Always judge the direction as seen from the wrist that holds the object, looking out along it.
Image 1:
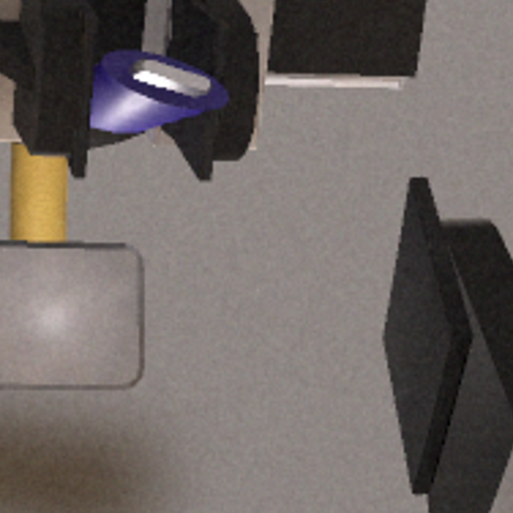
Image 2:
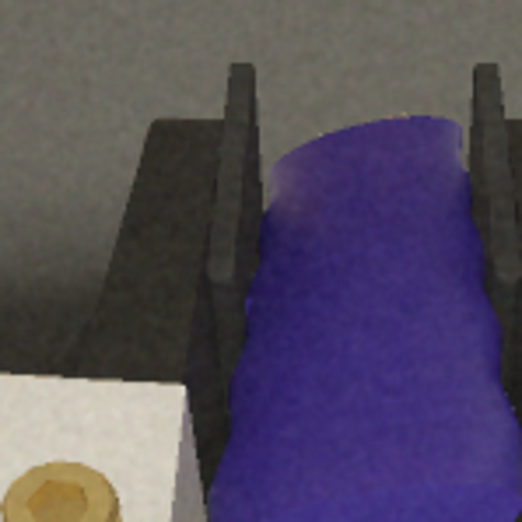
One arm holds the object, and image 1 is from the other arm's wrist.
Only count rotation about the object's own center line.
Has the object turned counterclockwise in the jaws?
Yes
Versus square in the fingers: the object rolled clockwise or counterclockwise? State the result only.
Counterclockwise
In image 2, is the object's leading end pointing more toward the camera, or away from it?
Away
